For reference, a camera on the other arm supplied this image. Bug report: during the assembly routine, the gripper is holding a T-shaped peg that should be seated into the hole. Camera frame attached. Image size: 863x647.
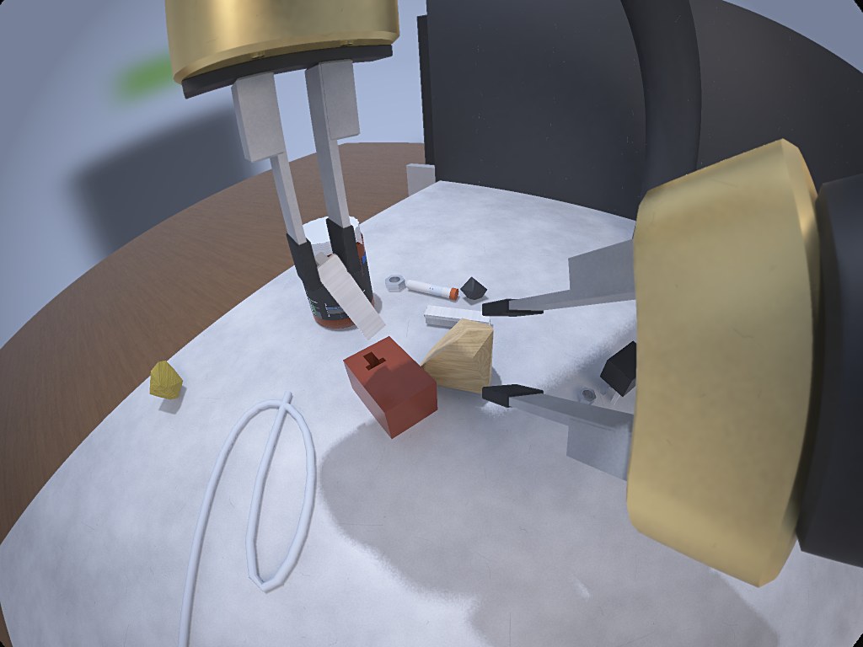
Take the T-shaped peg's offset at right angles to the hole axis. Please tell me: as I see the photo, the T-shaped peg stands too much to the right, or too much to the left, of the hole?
Too much to the right
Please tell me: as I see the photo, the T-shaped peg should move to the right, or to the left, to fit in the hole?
To the left
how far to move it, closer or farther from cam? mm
farther, 10.1 mm
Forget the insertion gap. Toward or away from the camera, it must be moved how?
Away from the camera
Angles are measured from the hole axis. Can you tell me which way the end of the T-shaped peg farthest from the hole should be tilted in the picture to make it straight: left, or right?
Right
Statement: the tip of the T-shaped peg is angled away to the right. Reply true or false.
true
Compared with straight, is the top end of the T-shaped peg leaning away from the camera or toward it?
Toward
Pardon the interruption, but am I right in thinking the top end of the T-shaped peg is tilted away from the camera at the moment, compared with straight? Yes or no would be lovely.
No
